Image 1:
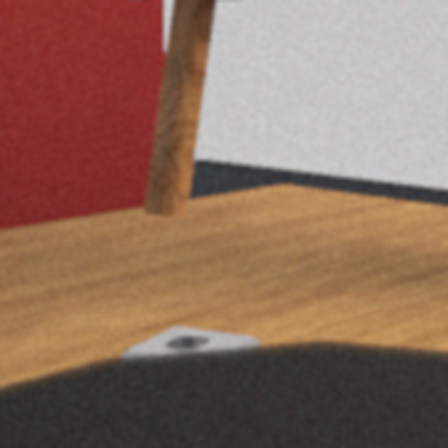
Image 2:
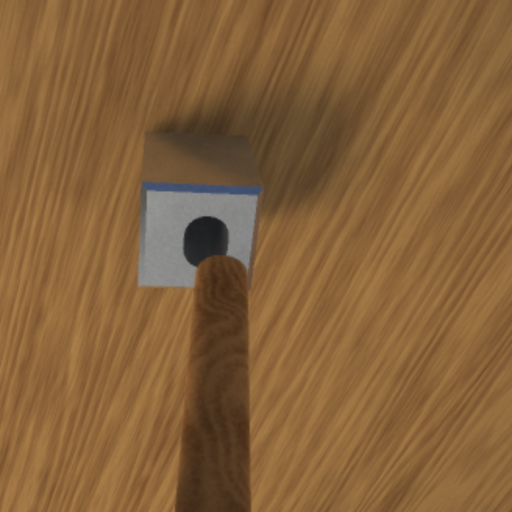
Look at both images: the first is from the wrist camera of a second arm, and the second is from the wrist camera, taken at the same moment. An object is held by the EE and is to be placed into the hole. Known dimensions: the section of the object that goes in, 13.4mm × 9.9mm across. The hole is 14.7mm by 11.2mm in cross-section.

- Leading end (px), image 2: (220, 283)
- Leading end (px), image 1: (165, 214)
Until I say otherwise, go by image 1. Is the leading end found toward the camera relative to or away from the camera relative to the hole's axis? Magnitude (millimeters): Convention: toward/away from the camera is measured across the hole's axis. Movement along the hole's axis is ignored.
Toward, 10.3 mm
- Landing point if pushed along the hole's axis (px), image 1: (166, 354)
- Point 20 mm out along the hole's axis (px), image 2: (210, 284)
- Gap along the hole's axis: 39.5 mm
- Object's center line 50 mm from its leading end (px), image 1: (190, 31)
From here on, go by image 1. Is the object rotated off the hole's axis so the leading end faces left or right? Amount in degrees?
Left, 8°
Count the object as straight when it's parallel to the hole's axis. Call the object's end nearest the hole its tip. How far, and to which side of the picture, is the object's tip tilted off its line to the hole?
8° to the left
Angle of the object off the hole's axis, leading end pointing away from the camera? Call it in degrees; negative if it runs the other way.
-5
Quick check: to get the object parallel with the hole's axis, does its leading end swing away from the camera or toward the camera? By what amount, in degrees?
Away, 5°
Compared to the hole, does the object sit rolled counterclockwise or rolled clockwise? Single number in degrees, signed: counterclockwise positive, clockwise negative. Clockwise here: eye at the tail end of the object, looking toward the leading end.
2
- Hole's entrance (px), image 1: (187, 342)
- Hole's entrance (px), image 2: (205, 242)
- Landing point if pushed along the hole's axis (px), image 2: (208, 199)
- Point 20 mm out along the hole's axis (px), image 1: (186, 274)
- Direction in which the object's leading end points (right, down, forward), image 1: [-0.14, 0.99, 0.04]
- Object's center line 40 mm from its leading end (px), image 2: (214, 456)
